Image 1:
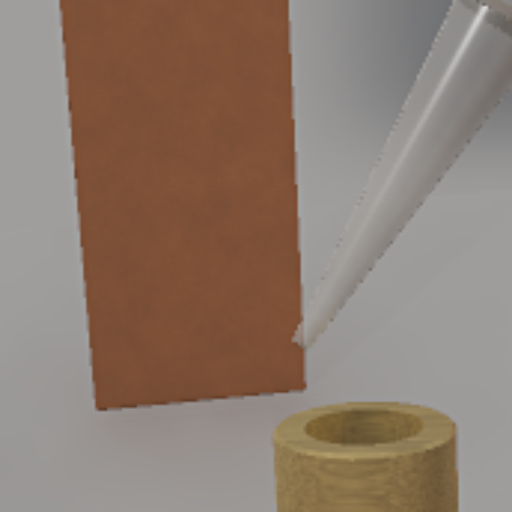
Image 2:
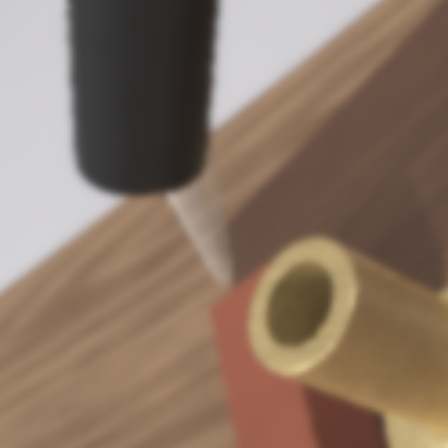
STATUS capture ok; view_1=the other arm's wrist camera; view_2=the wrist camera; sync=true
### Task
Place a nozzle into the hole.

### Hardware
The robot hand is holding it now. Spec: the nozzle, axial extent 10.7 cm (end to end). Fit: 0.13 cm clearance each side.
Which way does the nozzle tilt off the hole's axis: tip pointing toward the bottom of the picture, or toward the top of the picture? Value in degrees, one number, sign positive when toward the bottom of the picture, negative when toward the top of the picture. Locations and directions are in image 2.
+24
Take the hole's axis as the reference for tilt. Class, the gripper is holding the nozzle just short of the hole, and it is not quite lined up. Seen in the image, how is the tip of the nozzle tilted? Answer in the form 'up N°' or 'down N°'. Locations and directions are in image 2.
down 24°
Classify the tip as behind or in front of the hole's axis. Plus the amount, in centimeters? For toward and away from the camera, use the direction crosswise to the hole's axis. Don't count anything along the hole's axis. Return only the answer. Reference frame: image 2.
behind, 0.72 cm
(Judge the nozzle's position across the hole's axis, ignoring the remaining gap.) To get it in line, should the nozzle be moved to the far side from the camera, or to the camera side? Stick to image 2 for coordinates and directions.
To the camera side, 7.2 mm.
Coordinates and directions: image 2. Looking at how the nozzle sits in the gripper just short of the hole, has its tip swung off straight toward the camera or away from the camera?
Its tip has swung 26° away from the camera.
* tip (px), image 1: [300, 345]
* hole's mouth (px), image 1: [364, 426]
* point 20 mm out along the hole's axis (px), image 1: [358, 242]
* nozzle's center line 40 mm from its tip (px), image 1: [501, 18]
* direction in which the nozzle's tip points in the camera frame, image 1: [-0.52, 0.84, 0.17]
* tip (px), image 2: [224, 277]
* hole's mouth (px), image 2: [298, 304]
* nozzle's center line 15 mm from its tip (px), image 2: [203, 216]
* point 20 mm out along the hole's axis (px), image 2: [196, 257]
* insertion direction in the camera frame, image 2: [0.76, 0.43, 0.48]
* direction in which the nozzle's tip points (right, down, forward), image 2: [0.25, 0.68, 0.69]
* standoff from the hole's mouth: 0.85 cm
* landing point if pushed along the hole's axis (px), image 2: [265, 295]
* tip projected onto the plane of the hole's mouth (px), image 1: [304, 420]
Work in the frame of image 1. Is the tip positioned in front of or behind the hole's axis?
behind
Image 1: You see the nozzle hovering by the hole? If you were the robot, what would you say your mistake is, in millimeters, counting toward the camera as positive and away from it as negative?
-3.3 mm
